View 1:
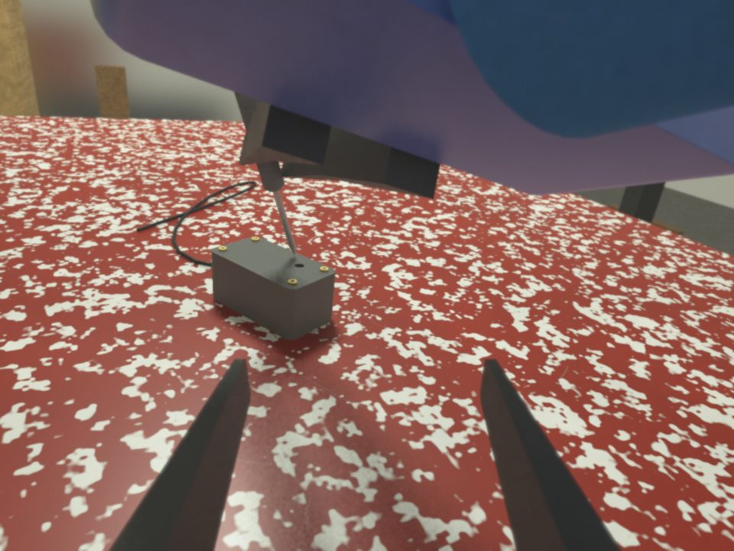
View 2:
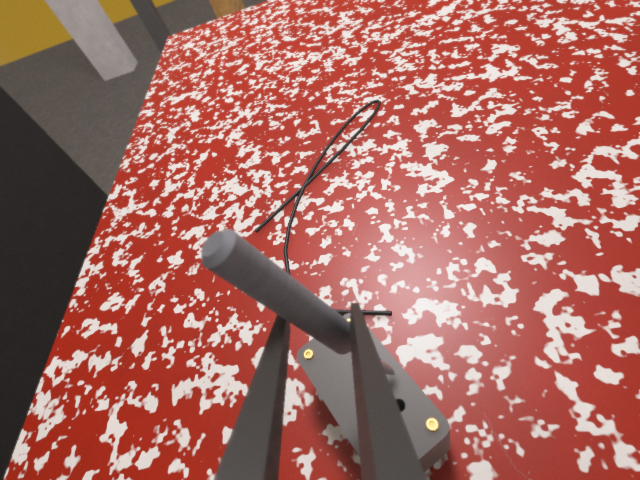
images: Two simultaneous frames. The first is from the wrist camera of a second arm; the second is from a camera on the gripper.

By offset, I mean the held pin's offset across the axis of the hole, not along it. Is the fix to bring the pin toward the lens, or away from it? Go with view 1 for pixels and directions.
Toward the lens, 11.3 mm.
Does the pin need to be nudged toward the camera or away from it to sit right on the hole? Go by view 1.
Toward it
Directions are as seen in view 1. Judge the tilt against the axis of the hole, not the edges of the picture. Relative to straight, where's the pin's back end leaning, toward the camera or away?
It's leaning toward the camera.
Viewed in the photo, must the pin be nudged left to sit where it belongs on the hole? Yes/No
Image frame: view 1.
No
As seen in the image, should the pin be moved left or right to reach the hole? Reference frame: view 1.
Right
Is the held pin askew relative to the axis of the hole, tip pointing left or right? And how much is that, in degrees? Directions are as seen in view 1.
17° right
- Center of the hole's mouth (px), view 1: [299, 265]
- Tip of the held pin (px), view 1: [294, 254]
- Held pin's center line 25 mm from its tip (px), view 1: [282, 212]
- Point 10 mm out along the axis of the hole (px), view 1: [300, 247]
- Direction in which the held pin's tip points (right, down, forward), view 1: [0.19, 0.84, 0.51]
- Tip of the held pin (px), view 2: [394, 374]
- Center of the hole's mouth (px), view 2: [398, 405]
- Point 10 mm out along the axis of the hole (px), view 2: [395, 397]
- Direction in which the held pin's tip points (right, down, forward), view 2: [0.54, 0.53, 0.65]
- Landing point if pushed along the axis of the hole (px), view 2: [394, 375]
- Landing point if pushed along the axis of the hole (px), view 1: [294, 256]
